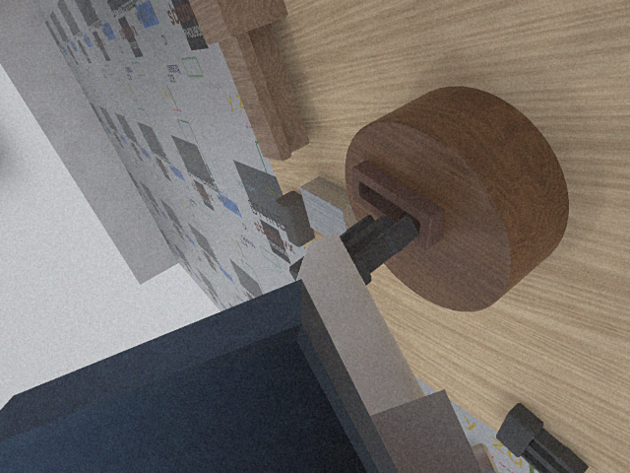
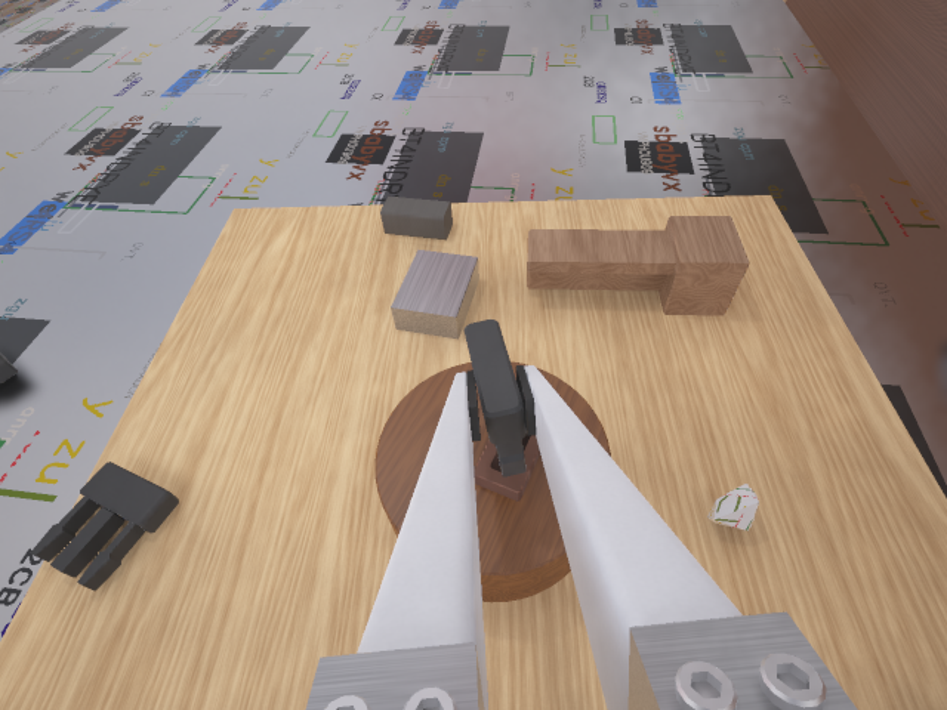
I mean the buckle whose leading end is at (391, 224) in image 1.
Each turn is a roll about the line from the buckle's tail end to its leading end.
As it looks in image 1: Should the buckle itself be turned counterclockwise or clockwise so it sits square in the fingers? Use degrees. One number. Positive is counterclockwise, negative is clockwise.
-6
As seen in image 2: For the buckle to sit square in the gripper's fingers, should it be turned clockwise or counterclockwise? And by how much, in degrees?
Clockwise, 6 degrees
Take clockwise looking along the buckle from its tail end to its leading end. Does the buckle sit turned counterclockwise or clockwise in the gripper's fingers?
Counterclockwise
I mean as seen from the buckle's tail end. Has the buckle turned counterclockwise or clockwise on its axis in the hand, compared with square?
Counterclockwise
